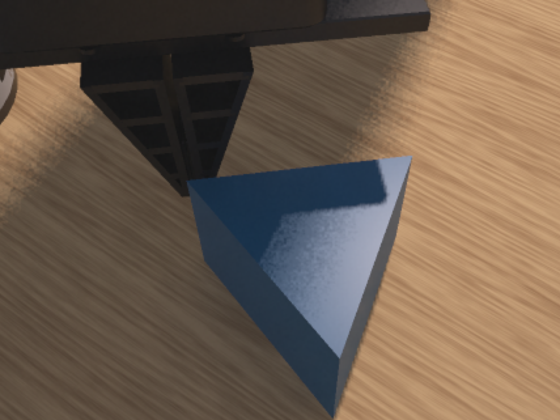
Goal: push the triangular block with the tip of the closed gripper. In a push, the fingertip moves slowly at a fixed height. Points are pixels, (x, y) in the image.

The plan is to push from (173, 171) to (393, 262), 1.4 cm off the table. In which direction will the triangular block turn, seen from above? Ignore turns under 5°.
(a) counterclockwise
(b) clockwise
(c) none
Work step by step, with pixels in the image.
In the image, it goes mostly right.
The center of mass is at (311, 264). Projected to the push's height, it's at (311, 275).
The push's line passes above the center of mass.
Pushing right, above the center of mass, turns it clockwise.
Answer: b
